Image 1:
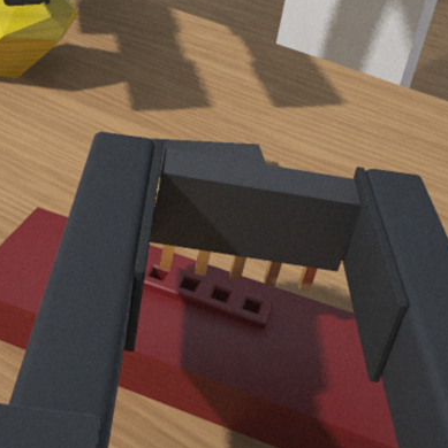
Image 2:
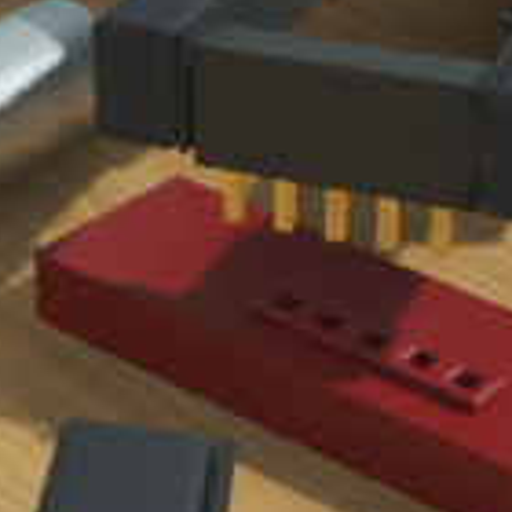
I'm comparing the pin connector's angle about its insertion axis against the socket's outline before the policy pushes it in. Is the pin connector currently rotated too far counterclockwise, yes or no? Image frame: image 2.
Yes.
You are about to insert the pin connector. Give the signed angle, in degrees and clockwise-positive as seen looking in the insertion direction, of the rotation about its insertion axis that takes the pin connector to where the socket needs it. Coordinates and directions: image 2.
+17°
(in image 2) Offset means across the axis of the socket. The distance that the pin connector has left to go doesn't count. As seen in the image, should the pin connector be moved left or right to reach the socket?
Right
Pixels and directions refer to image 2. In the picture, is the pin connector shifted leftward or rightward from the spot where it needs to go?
It's shifted leftward.
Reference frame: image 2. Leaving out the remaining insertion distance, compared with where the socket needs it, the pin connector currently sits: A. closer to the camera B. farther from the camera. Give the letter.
B
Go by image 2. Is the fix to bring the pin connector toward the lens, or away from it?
Toward the lens, 10.3 mm.
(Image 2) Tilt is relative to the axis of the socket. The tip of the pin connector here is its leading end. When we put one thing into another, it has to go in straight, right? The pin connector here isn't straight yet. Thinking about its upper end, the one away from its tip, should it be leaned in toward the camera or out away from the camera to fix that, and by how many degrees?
In toward the camera, 2 degrees.
